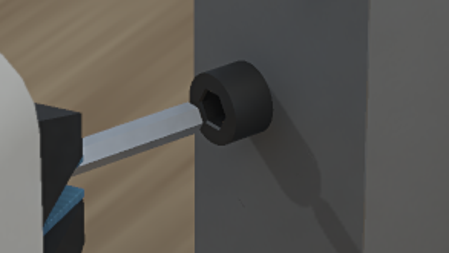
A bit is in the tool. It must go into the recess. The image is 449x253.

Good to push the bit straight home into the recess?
Yes. It's lined up and straight, so slide it straight in.
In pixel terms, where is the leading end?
(194, 116)
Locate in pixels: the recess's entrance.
(212, 109)
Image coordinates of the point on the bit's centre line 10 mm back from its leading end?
(125, 140)
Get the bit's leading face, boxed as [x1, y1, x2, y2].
[184, 102, 203, 131]
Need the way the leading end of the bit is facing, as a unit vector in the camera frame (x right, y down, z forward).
[0.83, -0.25, 0.49]
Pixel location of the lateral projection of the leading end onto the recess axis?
(193, 115)
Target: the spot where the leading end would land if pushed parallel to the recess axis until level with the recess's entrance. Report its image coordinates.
(212, 110)
